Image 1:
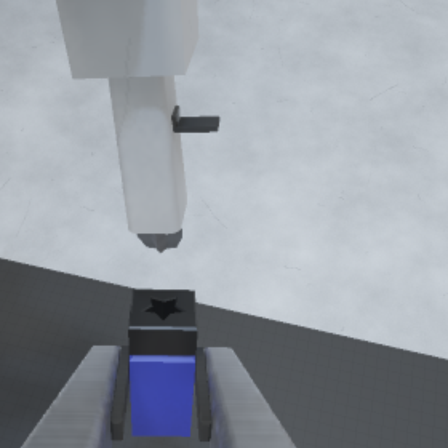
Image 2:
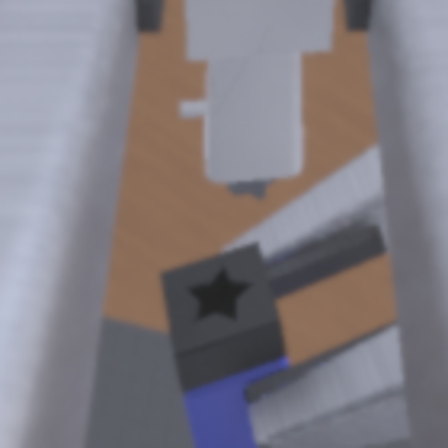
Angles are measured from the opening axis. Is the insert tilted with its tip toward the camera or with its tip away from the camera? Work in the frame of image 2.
It's tilted 6° with its tip away from the camera.

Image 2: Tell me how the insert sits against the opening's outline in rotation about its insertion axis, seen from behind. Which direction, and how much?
Clockwise, 9 degrees

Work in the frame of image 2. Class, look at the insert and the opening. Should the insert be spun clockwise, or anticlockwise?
anticlockwise

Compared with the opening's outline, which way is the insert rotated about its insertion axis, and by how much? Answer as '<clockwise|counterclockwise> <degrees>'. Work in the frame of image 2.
clockwise 9

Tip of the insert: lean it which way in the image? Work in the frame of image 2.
Right

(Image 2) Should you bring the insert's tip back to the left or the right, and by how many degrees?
The right, 7°

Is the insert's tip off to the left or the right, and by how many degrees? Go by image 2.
The left, 7°

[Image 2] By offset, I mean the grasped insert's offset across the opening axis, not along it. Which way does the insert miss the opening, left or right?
right

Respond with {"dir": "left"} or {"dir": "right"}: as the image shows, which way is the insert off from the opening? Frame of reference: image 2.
{"dir": "right"}

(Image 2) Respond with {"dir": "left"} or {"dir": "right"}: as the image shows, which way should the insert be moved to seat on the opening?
{"dir": "left"}
